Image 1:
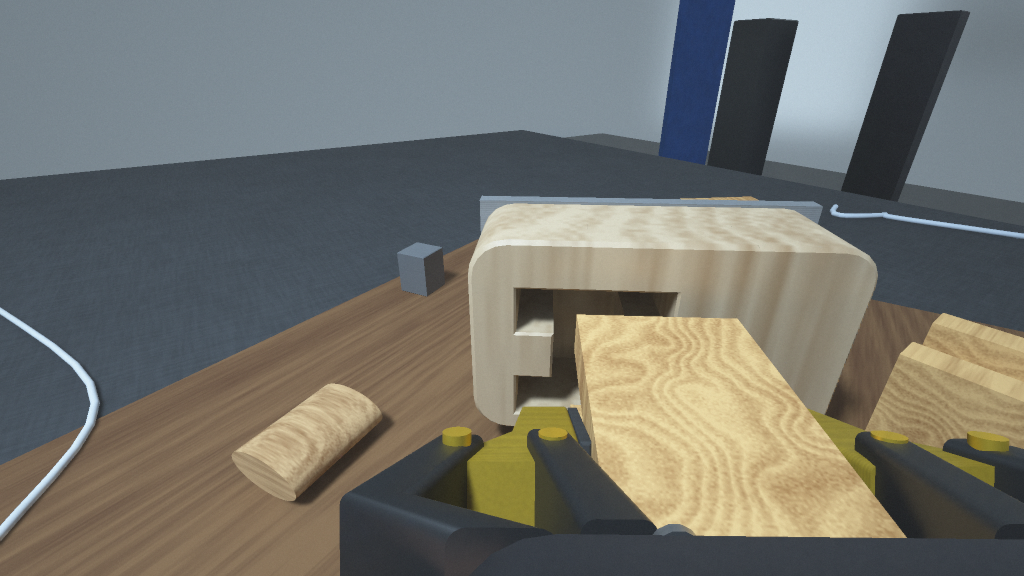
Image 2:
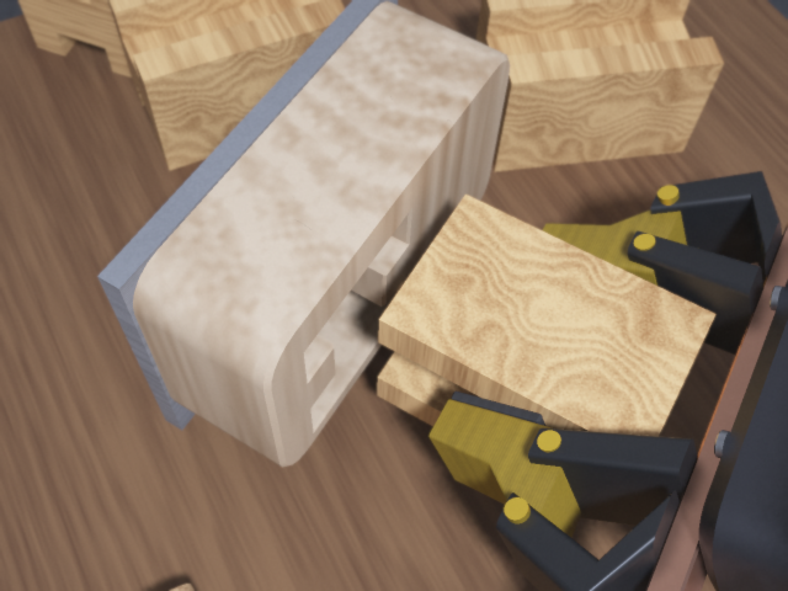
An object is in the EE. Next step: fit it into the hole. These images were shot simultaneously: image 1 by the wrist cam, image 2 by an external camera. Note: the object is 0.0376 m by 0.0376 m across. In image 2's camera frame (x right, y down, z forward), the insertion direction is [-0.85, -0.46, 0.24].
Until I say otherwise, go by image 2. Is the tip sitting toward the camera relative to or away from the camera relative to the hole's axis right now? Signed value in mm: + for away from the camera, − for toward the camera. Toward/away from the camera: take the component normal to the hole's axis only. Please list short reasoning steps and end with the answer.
Image 2: tip at (419, 298), hole at (360, 325)
Image 1: tip at (646, 380), hole at (590, 358)
Let g be the gap along the axis, d the offset away from image 2's camera, and s the offset downward in image 2
s ≈ -11.8 mm
In image 2 it looks 8.9 mm out along the axis: 0.97 g + 0.26 d + 0.01 s = 8.9
In image 1 it looks 7.1 mm out along the axis: 0.58 g + 0.78 d + 0.22 s = 7.1
Solving: g = 7.4 mm, d = 6.9 mm
Final answer: 6.9

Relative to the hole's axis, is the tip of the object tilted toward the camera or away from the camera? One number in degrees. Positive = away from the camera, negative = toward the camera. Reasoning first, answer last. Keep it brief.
If it were straight, the object would be seen about 77° from end-on
It's seen about 78° from end-on
Its rear end leans 78 - 77 = 1° away from the camera, so its tip points toward the camera
Final answer: -1

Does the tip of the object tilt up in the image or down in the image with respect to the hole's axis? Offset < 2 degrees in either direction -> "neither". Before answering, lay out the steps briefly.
Tip at (419, 298)
50 mm back along its center line: (618, 401)
If it were straight, that would be at (616, 404)
The difference has a component of 3.8 px up in the image
At about 4.57 px/mm, that's 3.8 / 4.57 = 0.8 mm
Its rear end leans asin(0.8 / 50) = 1° that way, so its tip points down in the image
Final answer: neither

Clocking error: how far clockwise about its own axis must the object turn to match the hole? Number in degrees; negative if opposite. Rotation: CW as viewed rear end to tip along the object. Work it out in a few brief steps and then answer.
Across its tip, its midline runs from (378, 360) to (458, 241)
Matched to the hole, that would run from (378, 360) to (458, 241)
So it's rolled about 0°
Final answer: 0
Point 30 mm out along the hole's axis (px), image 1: (601, 441)
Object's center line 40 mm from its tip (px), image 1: (693, 521)
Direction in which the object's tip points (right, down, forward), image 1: [0.05, -0.44, 0.90]
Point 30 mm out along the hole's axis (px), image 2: (476, 389)
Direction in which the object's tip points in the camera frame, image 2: [-0.86, -0.45, 0.24]
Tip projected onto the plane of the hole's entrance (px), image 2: (392, 283)
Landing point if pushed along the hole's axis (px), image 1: (640, 363)

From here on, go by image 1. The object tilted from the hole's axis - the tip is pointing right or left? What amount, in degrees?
Left, 1 degree
